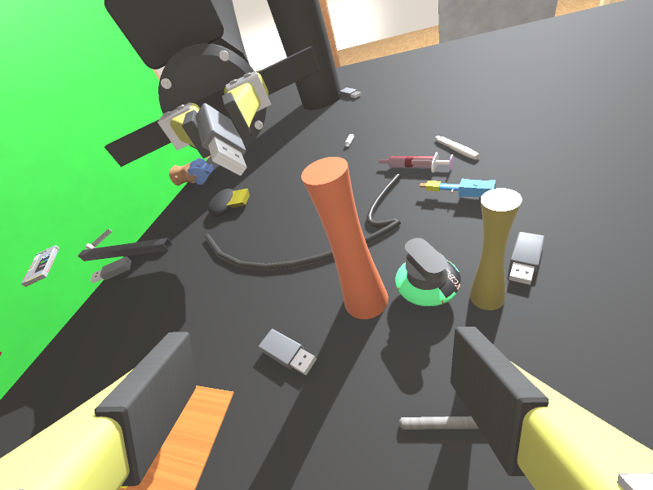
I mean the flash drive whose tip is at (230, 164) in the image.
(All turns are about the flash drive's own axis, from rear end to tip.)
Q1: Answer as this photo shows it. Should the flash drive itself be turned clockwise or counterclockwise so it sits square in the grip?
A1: clockwise
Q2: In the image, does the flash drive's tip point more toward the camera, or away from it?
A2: toward
